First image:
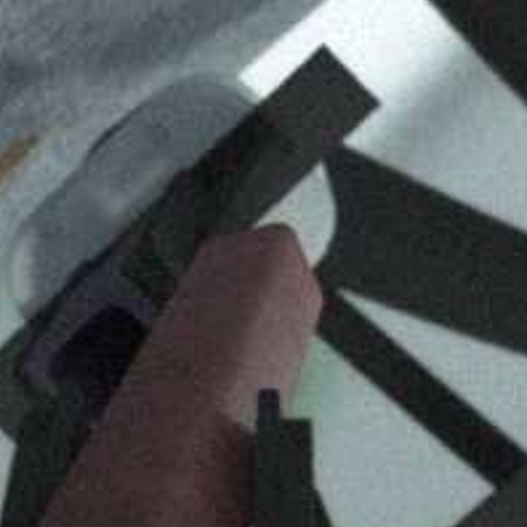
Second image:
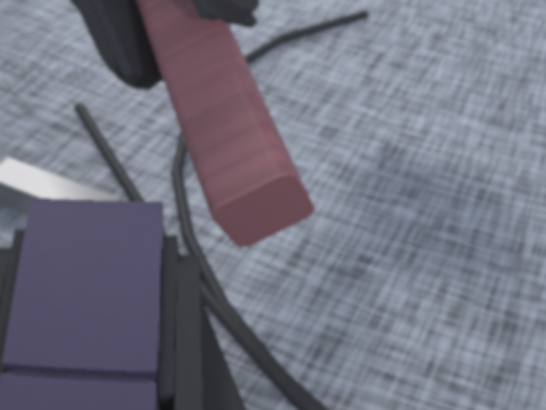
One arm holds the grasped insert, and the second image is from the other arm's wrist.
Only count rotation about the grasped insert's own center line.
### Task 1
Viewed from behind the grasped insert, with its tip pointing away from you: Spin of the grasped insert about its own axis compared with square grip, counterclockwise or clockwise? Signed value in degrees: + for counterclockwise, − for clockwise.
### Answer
+21

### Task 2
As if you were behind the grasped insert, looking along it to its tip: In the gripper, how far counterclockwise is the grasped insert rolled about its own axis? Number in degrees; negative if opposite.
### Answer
+21

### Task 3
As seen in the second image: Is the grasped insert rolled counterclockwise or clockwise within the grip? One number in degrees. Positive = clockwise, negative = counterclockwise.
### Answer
+21

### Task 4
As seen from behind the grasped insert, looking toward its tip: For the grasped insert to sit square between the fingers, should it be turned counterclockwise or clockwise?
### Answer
Clockwise
